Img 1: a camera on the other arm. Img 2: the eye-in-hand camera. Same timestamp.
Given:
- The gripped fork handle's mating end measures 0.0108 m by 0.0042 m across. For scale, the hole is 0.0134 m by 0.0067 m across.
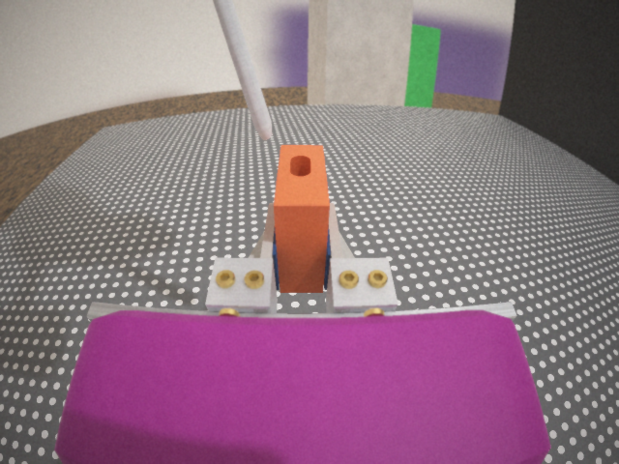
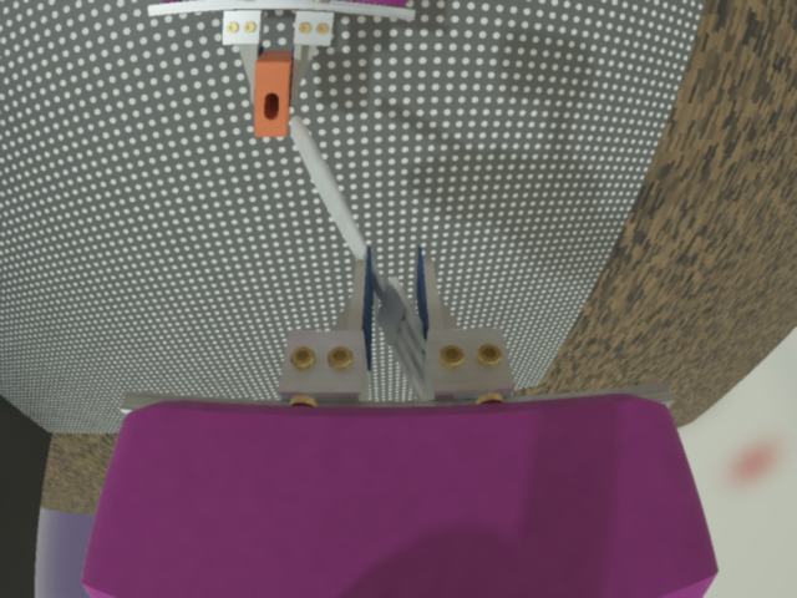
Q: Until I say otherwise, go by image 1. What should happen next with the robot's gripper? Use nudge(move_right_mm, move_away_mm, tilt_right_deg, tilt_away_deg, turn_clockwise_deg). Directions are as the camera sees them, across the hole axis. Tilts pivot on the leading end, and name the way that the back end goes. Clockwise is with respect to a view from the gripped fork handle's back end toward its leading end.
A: nudge(10.4, -5.9, 15, -12, -2)

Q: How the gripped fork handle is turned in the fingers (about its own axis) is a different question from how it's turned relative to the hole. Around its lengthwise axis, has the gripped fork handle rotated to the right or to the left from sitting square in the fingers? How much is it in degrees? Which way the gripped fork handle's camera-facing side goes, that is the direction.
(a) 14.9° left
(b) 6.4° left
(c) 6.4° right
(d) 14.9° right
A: a

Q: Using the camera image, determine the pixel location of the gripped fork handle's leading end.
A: (267, 137)

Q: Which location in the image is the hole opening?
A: (300, 165)

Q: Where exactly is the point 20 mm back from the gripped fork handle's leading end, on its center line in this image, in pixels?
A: (248, 79)

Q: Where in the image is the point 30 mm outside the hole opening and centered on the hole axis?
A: (300, 75)

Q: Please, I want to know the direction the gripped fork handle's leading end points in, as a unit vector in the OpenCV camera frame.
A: [0.26, 0.82, 0.51]

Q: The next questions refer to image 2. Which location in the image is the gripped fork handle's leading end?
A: (293, 122)

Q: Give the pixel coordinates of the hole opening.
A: (271, 106)

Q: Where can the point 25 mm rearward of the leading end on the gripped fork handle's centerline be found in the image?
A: (308, 151)

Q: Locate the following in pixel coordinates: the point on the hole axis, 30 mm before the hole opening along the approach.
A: (265, 126)

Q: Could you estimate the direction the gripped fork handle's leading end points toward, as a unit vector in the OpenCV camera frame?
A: [-0.42, -0.76, 0.50]

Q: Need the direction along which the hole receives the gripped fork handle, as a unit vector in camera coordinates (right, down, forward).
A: [-0.19, -0.67, 0.72]

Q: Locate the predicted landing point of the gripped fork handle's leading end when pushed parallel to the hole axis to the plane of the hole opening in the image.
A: (294, 117)

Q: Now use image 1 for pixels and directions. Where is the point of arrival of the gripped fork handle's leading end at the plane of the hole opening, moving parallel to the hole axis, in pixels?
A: (268, 157)

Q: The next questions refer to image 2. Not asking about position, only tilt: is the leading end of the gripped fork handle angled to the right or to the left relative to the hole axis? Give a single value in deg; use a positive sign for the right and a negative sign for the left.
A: -17.5
